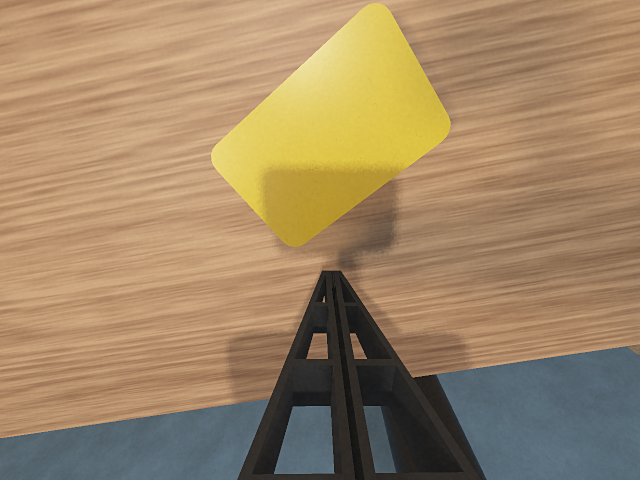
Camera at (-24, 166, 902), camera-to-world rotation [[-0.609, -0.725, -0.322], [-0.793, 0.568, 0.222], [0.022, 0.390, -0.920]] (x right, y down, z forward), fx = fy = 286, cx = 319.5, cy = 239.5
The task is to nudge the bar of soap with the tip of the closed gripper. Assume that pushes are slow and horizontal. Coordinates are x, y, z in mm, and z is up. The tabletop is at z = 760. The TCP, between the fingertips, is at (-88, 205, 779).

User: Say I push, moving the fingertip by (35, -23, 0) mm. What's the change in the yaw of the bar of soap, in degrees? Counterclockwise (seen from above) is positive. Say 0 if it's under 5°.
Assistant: -13

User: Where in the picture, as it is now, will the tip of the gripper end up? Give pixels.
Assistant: (326, 197)
